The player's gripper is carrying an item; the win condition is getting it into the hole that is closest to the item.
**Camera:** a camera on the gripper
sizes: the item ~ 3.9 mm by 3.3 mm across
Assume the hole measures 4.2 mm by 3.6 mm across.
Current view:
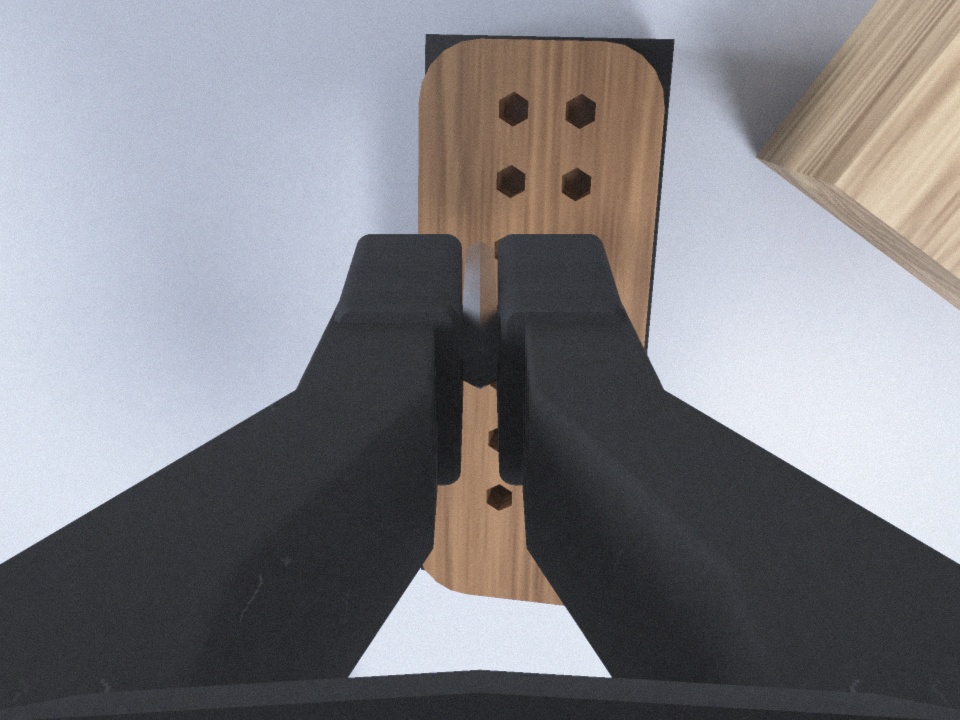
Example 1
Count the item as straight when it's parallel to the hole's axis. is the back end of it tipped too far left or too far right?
right
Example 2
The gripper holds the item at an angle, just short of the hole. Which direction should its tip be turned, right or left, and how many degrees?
Right, 9.6 degrees
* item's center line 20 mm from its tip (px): [479, 312]
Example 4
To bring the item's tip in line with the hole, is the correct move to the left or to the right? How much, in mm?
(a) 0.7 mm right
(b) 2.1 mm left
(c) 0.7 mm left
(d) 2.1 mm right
d
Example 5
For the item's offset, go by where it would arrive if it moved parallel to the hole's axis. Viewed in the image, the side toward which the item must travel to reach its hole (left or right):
Right
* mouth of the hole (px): [508, 250]
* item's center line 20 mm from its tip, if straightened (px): [446, 293]
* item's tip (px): [479, 256]
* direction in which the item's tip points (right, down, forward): [0.00, -0.39, 0.92]
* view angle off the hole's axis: 12.9°
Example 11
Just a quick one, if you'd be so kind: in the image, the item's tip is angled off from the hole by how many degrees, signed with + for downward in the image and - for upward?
-5.5°
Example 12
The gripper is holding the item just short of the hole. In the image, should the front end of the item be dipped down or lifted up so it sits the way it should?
down
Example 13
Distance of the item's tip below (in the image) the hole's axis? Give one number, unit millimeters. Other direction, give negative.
-1.0
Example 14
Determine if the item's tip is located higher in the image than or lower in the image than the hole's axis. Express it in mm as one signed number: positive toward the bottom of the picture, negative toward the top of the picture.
-1.0
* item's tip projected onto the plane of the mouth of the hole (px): [492, 242]
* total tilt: 11.1°
